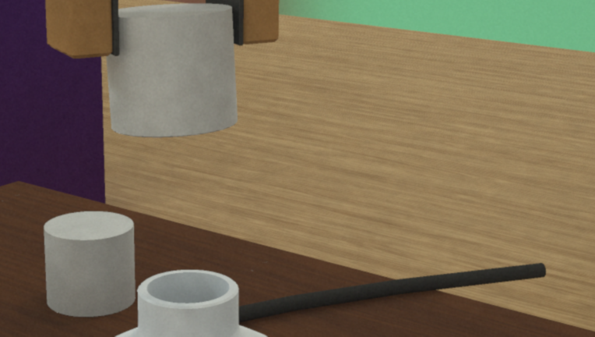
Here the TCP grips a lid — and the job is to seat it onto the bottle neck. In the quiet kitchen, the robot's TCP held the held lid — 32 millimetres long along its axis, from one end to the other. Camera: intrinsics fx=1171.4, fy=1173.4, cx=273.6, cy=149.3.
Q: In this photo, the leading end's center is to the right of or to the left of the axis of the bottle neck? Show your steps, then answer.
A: Leading end at (174, 124), bottle neck at (188, 287)
Gap along the axis ≈ 51.1 mm
Pushed straight on, it lands at (176, 295)
Its miss has a component of 11.5 px to the left
Scale that way ≈ 3.42 px/mm
Offset = 11.5 / 3.42 = 3.4 mm
So: left

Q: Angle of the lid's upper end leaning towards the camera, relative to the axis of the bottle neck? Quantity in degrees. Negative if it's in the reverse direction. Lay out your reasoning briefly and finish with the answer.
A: Leading end at (174, 124)
30 mm back along its center line: (168, 16)
If it were straight, that would be at (173, 17)
The difference has a component of 0.8 px further from the camera
At about 0.56 px/mm, that's 0.8 / 0.56 = 1.4 mm
Its upper end leans asin(1.4 / 30) = 3° that way, so its leading end points nearer to the camera
So: -3

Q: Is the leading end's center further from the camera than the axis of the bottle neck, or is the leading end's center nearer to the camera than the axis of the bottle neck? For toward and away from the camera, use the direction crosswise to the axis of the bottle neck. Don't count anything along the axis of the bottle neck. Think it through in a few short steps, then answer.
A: Leading end at (174, 124), bottle neck at (188, 287)
Gap along the axis ≈ 51.1 mm
Pushed straight on, it lands at (176, 295)
Its miss has a component of 7.8 px nearer to the camera
Scale that way ≈ 1.29 px/mm
Offset = 7.8 / 1.29 = 6.0 mm
So: nearer

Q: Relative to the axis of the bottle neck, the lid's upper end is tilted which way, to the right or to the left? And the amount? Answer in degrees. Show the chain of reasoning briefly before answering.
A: Leading end at (174, 124)
30 mm back along its center line: (168, 16)
If it were straight, that would be at (173, 17)
The difference has a component of 5.5 px to the left
At about 3.67 px/mm, that's 5.5 / 3.67 = 1.5 mm
Its upper end leans asin(1.5 / 30) = 3° that way, so its leading end points to the right
So: 3 degrees left
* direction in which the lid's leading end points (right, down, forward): [0.04, 0.97, 0.22]
